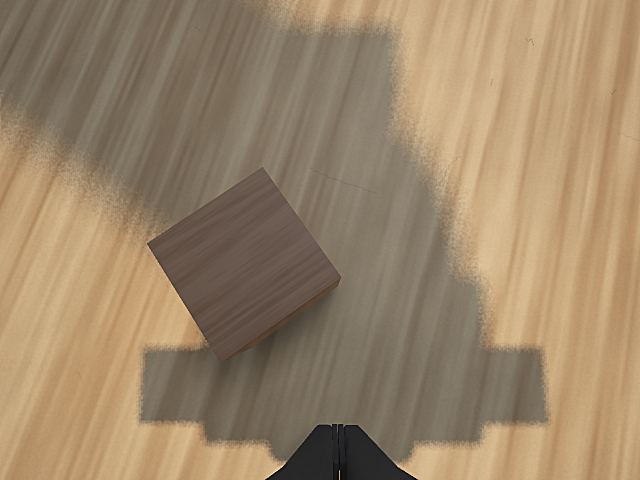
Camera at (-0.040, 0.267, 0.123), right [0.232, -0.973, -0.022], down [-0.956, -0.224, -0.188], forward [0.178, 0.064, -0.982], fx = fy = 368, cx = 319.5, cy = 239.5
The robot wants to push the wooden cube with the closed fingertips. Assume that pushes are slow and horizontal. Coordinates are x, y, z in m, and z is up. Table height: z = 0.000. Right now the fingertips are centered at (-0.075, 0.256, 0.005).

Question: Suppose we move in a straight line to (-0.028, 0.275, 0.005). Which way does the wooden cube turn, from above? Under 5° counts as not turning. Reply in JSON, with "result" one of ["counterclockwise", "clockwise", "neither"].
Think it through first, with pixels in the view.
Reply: The push goes from (337, 434) to (311, 267).
In the view, it goes mostly up.
The center of mass is at (256, 268). Projected to the push's height, it's at (263, 272).
The push's line passes right of the center of mass.
Pushing up, right of the center of mass, turns it counterclockwise.
Answer: {"result": "counterclockwise"}

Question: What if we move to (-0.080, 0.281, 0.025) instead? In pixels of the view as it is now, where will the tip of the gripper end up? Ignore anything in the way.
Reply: (234, 459)
